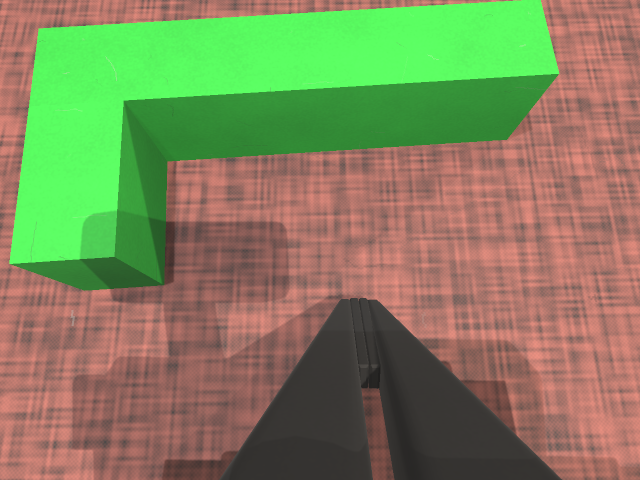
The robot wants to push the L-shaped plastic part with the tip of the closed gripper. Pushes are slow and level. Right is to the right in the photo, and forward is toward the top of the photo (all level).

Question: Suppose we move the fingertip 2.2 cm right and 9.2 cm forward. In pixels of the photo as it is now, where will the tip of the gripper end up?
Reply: (419, 28)

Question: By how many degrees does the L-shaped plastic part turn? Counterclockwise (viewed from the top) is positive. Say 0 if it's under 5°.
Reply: 25
